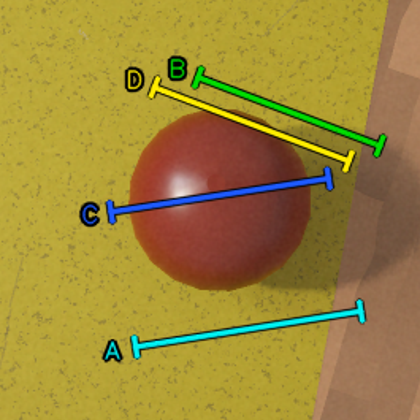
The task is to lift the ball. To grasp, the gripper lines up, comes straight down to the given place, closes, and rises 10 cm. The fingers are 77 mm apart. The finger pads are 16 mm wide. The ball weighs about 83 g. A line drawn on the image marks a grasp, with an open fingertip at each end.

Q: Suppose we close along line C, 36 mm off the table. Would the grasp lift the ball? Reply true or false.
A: true
